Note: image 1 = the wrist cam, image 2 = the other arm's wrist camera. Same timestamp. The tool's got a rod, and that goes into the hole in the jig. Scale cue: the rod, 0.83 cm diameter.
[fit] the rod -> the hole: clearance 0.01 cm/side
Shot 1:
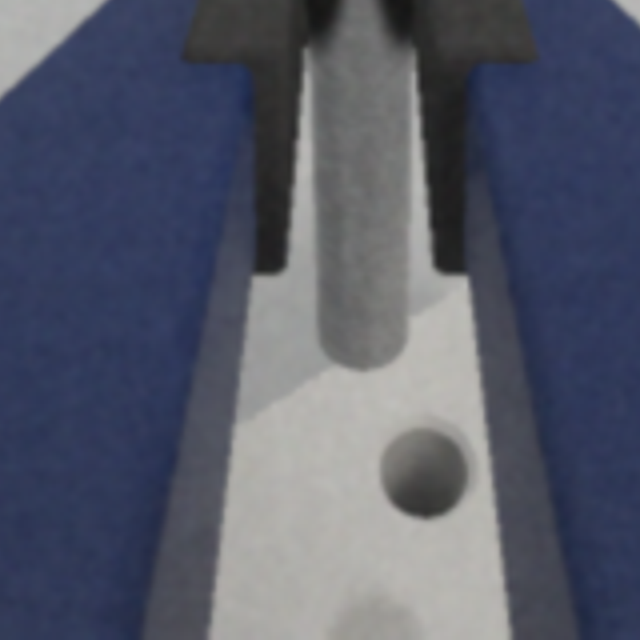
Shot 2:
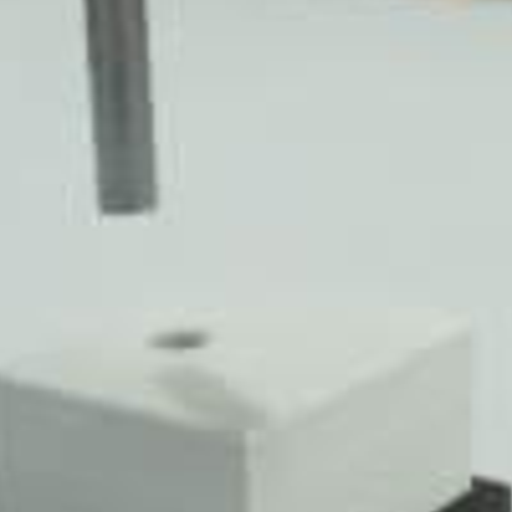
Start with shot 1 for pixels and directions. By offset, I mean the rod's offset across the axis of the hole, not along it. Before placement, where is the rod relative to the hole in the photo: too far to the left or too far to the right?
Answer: It's too far to the left.
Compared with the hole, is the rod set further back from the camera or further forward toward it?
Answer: Further back
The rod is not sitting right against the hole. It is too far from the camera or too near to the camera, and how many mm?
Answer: Too far from the camera, by 2.4 mm.
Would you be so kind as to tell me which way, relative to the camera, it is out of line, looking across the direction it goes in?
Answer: Away from the camera
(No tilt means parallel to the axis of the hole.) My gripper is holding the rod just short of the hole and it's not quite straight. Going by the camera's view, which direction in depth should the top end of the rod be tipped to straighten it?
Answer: Toward the camera
